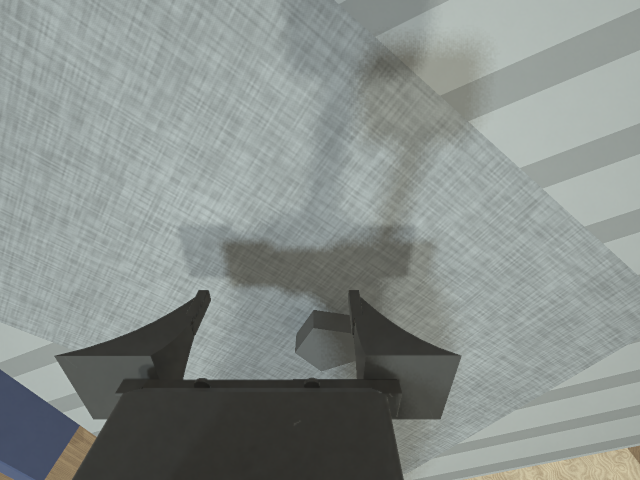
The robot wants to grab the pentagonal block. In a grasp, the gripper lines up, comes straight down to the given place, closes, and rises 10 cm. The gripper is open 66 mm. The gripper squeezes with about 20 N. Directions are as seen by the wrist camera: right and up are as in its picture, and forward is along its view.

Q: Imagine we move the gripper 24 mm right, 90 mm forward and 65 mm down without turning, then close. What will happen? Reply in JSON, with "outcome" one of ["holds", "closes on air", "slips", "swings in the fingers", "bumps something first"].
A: {"outcome": "slips"}

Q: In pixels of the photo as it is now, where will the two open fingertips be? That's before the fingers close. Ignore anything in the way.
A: (282, 359) and (368, 359)

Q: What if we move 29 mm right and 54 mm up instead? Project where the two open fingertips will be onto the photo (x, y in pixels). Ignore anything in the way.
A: (271, 182) and (409, 182)

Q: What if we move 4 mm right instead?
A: (218, 294) and (355, 294)

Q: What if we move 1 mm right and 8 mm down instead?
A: (212, 311) and (350, 311)

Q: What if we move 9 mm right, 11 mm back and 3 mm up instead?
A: (221, 293) and (370, 293)

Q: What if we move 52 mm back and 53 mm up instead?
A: (153, 156) and (362, 157)

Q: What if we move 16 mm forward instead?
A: (221, 289) and (345, 289)

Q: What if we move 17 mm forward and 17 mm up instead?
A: (221, 256) and (345, 256)

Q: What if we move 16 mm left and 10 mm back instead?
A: (167, 297) and (315, 297)
